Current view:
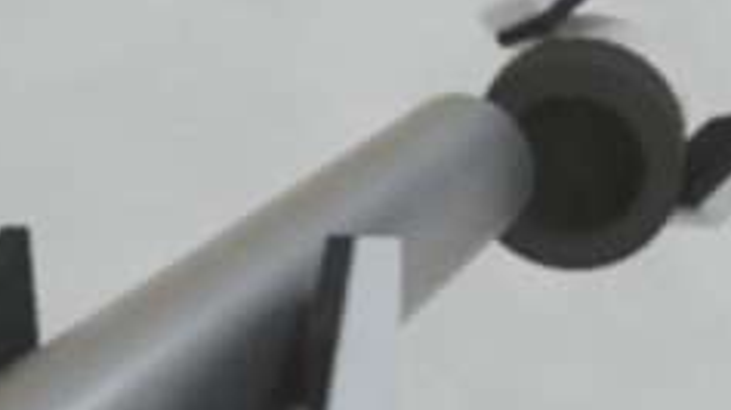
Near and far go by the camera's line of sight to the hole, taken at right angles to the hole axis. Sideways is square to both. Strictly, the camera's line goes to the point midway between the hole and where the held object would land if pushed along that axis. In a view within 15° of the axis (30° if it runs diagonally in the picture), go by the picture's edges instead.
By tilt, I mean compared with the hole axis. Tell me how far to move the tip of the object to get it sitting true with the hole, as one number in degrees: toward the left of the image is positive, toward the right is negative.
12°
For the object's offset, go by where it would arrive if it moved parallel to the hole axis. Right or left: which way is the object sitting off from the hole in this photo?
left
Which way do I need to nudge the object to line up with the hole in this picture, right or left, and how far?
Right, 11.4 mm
